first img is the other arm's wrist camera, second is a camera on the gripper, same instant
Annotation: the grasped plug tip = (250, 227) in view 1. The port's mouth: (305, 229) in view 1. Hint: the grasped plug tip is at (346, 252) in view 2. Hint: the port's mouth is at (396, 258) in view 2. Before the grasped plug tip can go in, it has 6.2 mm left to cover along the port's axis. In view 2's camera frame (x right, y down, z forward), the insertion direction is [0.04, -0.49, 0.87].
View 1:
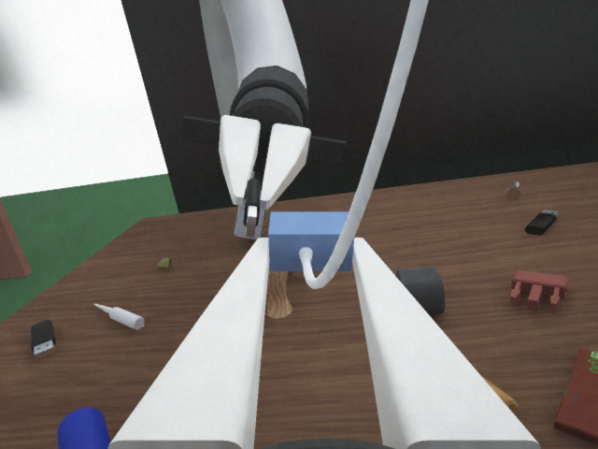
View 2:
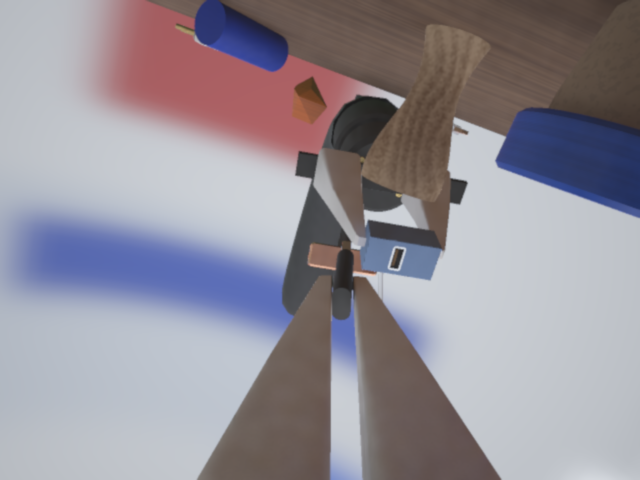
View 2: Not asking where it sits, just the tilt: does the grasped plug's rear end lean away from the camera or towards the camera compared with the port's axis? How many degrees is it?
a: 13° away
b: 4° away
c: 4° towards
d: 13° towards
c
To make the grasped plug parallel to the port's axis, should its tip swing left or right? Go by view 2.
left
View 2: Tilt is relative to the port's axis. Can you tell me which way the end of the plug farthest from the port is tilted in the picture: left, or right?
Left
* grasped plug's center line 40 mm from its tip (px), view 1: (252, 194)
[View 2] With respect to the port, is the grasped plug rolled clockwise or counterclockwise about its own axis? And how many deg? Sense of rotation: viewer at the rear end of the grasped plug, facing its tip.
counterclockwise, 9°
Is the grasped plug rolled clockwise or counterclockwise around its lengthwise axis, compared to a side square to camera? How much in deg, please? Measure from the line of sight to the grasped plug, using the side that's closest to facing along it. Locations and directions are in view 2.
counterclockwise, 3°
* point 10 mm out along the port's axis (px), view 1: (304, 219)
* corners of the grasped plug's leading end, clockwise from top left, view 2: (342, 240), (351, 241), (350, 263), (341, 262)
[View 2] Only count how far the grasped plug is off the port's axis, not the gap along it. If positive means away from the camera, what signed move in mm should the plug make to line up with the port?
+11.7 mm
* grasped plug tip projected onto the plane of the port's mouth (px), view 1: (249, 233)
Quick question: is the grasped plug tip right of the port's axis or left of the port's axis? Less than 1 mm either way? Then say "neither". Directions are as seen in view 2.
left
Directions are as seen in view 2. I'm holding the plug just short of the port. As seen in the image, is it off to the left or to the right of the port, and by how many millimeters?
To the left, 24.5 mm
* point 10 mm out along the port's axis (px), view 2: (399, 268)
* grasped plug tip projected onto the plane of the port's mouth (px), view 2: (346, 246)
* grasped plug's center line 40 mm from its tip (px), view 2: (342, 294)
